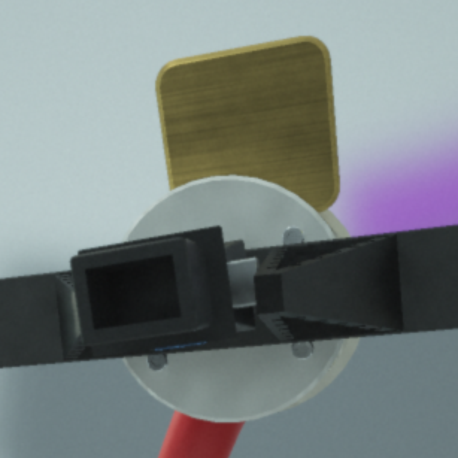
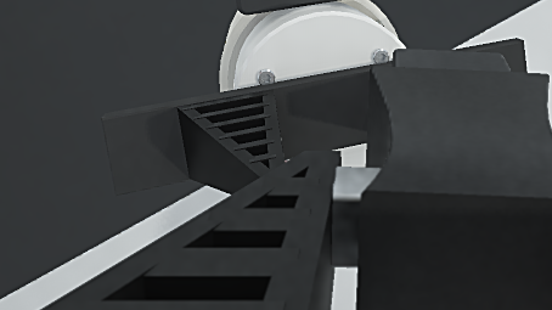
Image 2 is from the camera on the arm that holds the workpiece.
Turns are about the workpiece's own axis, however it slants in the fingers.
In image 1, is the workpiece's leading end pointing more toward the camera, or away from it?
Toward
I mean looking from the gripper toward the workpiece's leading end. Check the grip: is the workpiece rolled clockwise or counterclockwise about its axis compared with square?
Clockwise
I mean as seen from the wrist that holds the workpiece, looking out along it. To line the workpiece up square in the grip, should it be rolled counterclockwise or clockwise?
Counterclockwise
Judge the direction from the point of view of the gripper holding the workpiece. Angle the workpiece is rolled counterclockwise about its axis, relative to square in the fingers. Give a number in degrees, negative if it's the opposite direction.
-3
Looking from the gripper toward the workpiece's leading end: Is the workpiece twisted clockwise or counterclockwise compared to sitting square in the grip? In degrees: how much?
Clockwise, 3°
